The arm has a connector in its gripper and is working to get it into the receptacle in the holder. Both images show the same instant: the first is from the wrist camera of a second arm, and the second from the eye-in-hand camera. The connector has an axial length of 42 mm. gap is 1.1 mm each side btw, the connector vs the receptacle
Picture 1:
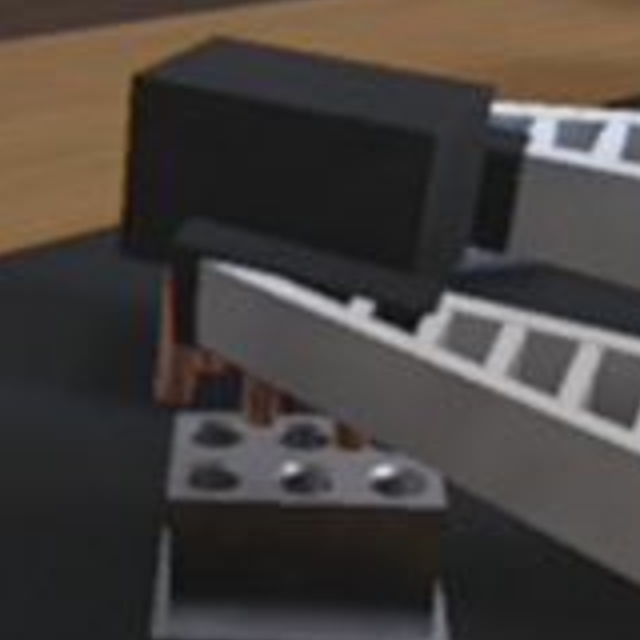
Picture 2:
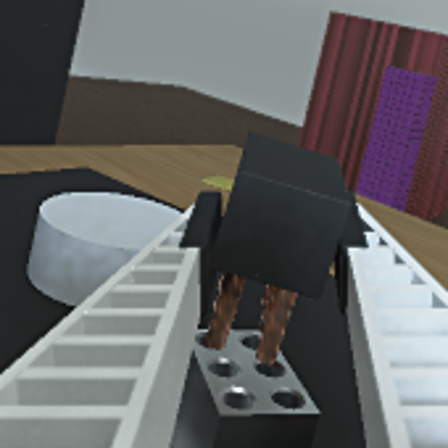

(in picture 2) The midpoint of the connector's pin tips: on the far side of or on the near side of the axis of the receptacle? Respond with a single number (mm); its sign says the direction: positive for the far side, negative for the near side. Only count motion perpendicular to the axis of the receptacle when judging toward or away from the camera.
3.1
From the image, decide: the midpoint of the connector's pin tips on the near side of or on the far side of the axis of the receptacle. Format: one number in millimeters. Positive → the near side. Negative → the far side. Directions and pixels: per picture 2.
-3.1
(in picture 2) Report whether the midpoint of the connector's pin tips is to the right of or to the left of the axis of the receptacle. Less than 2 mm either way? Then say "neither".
Left
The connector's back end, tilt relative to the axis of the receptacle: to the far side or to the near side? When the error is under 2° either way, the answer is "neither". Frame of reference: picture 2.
Near side
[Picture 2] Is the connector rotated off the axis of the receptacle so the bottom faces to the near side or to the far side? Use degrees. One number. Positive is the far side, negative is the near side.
3
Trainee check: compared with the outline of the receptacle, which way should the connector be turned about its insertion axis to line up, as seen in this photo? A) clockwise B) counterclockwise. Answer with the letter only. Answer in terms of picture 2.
B
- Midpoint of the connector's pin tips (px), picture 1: (275, 402)
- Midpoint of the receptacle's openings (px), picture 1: (304, 457)
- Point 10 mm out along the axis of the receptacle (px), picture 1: (308, 390)
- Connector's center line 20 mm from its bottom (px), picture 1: (294, 258)
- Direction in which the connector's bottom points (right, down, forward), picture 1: [-0.07, 0.87, 0.49]
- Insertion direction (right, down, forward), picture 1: [0.02, 0.85, 0.52]
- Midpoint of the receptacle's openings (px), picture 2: (247, 367)
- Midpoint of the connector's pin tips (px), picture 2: (244, 323)
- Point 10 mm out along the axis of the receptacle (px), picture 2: (256, 328)
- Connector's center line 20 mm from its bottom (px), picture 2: (267, 249)
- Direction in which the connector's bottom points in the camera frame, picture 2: [-0.29, 0.95, 0.13]
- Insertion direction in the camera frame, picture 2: [-0.23, 0.97, 0.07]
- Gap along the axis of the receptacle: 8.9 mm
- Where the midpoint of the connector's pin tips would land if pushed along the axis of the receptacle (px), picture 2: (235, 357)
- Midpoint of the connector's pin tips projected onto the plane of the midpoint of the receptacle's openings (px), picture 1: (273, 462)
